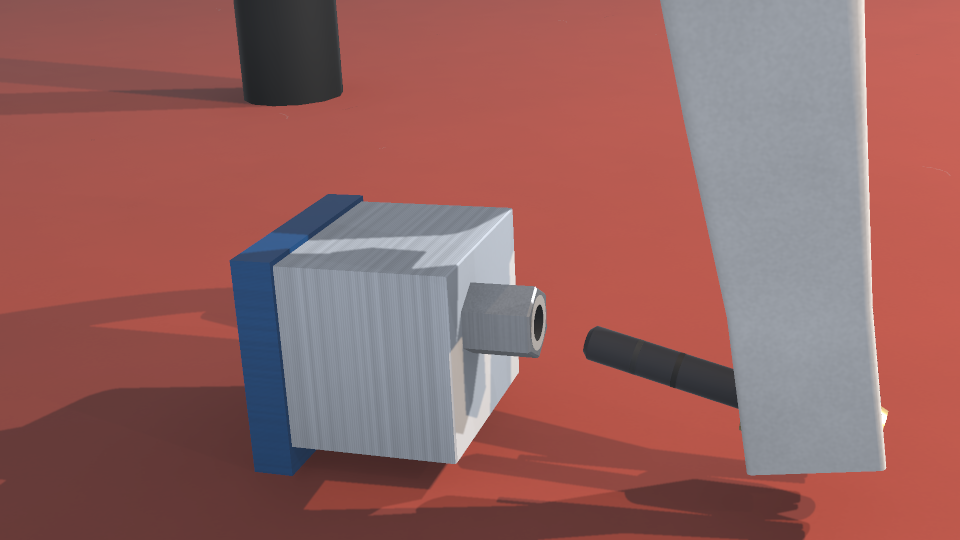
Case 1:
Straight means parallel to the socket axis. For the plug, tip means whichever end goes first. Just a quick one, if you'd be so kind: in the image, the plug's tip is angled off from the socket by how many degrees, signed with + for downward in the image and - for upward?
-13°
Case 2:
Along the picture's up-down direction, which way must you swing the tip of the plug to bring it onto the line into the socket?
Downward
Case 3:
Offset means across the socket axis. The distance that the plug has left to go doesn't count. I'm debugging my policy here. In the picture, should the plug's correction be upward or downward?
Upward
